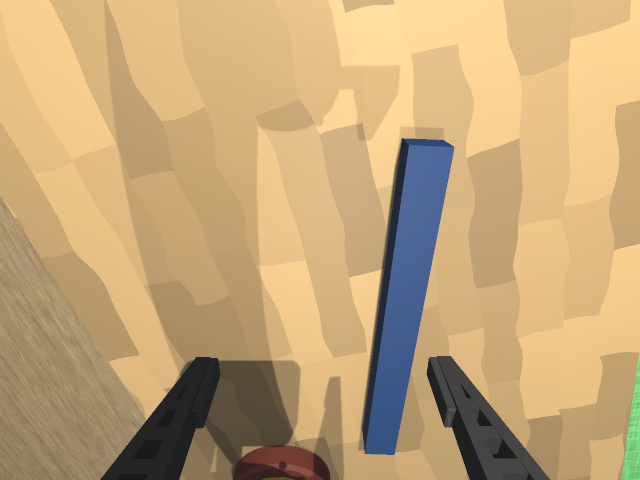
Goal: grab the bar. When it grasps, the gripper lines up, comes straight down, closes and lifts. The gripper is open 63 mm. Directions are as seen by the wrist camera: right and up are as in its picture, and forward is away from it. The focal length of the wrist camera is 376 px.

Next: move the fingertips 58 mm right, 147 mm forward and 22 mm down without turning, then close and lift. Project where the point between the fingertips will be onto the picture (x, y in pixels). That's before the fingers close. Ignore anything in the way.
(404, 326)

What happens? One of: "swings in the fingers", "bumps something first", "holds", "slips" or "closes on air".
holds
